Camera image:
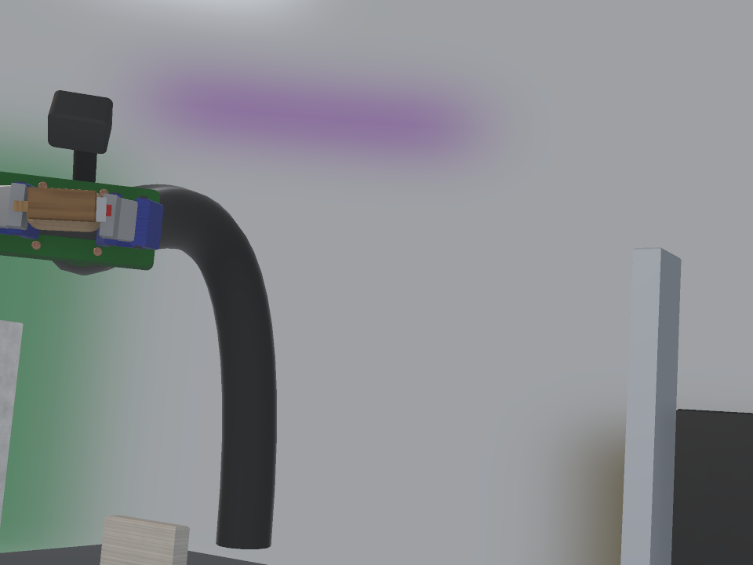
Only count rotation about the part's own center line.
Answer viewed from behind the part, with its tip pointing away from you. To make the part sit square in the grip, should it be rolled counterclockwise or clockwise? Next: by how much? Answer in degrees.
4° counterclockwise
